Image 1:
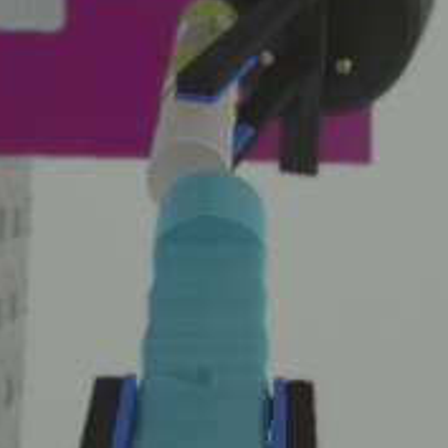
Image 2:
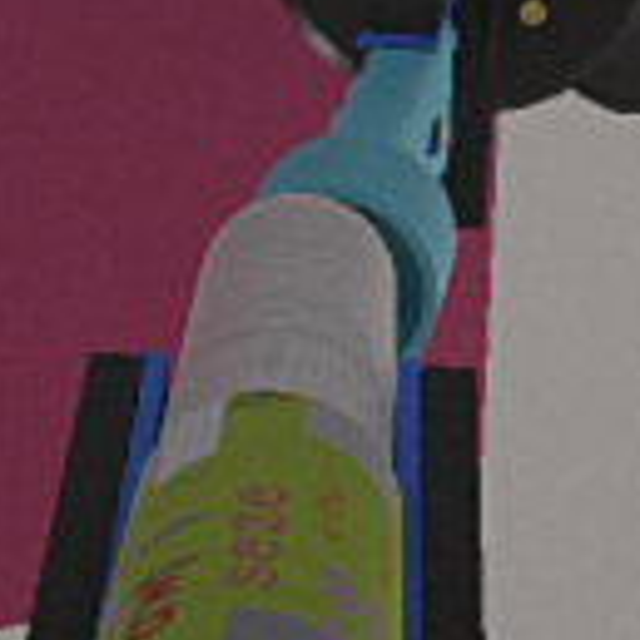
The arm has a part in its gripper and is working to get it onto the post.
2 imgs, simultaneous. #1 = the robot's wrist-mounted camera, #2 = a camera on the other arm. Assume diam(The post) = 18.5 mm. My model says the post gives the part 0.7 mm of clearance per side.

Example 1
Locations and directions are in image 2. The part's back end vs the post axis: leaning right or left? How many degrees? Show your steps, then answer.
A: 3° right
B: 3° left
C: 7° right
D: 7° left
Leading end at (326, 292)
50 mm back along its center line: (390, 148)
If it were straight, that would be at (340, 139)
The difference has a component of 50.5 px right
At about 8.01 px/mm, that's 50.5 / 8.01 = 6.3 mm
Its back end leans asin(6.3 / 50) = 7° that way, so its leading end points left
Final answer: C

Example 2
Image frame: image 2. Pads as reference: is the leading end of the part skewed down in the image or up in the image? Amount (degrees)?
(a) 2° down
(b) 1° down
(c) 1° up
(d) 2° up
d

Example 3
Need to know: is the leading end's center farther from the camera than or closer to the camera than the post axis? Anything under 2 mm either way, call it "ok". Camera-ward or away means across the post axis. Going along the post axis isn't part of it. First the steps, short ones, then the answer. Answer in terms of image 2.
Image 2: leading end at (326, 292), post at (297, 286)
Image 1: leading end at (211, 216), post at (188, 180)
Let g be the gap along the axis, d the offset away from image 2's camera, and s the offset to the right in image 2
s ≈ 2.9 mm
In image 2 it looks -0.2 mm out along the axis: 0.37 g - 0.93 d + 0.02 s = -0.2
In image 1 it looks 5.9 mm across the axis (right is positive): 0.98 d + 0.18 s = 5.9
Solving: g = 13.1 mm, d = 5.5 mm
Final answer: Farther
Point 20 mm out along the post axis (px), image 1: (182, 218)
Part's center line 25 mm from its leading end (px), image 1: (208, 286)
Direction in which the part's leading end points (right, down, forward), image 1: [-0.05, -0.44, 0.90]
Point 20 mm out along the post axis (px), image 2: (306, 214)
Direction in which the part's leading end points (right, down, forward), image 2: [-0.11, 0.12, -0.99]
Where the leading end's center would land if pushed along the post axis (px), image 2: (322, 344)
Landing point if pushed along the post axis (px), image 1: (213, 191)
